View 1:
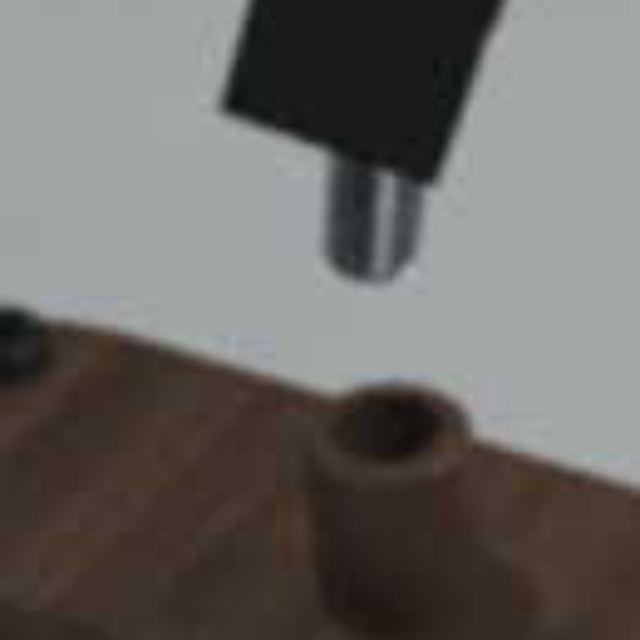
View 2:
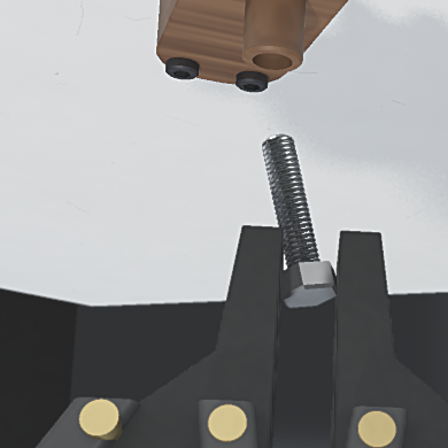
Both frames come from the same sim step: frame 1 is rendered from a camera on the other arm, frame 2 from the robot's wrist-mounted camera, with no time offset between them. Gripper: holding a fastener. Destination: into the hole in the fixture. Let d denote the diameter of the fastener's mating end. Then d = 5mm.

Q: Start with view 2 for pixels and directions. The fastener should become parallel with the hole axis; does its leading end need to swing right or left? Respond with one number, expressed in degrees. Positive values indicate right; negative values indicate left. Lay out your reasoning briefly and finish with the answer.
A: Leading end at [277, 142]
20 mm back along its center line: [303, 266]
If it were straight, that would be at [270, 275]
The difference has a component of 32.3 px right
At about 7.0 px/mm, that's 32.3 / 7.0 = 4.6 mm
Its back end leans asin(4.6 / 20) = 13° that way, so its leading end points left
Answer: +13
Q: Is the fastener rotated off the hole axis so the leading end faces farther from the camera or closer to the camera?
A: farther
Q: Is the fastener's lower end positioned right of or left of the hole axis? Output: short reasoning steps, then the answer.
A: Leading end at [277, 142], hole at [272, 61]
Gap along the axis ≈ 12.6 mm
Pushed straight in, it lands at [281, 60]
Its miss has a component of 9.3 px right
Scale that way ≈ 6.71 px/mm
Offset = 9.3 / 6.71 = 1.4 mm
Answer: right
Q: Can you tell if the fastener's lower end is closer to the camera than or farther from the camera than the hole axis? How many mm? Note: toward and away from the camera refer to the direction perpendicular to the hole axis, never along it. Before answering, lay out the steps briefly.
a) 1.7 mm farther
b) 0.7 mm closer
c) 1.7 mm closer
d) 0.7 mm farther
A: View 2: leading end at [277, 142], hole at [272, 61]
View 1: leading end at [369, 249], hole at [385, 429]
Let g be the gap along the axis, d the offset away from view 2's camera, and s the offset to the right in view 2
s ≈ 1.4 mm
In view 2 it looks 11.3 mm out along the axis: 0.92 g + 0.39 d = 11.3
In view 1 it looks 0.2 mm across the axis (right is positive): -0.94 d - 0.33 s = 0.2
Solving: g = 12.6 mm, d = -0.7 mm
Answer: b
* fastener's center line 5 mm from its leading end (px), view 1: [374, 186]
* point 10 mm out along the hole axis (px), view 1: [369, 274]
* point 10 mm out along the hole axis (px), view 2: [268, 126]
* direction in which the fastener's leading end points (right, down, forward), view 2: [-0.21, -0.93, 0.29]
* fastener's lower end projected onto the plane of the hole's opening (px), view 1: [390, 446]
